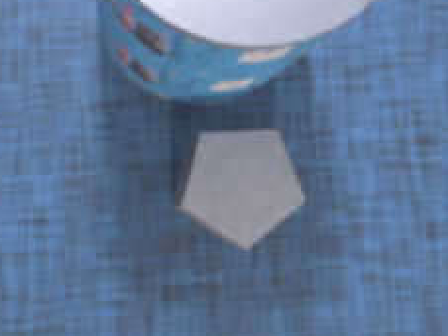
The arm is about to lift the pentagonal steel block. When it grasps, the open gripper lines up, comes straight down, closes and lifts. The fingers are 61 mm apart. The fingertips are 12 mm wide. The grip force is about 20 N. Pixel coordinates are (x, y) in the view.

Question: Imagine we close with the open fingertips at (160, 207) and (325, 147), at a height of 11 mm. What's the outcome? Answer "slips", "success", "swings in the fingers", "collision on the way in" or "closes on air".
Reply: success
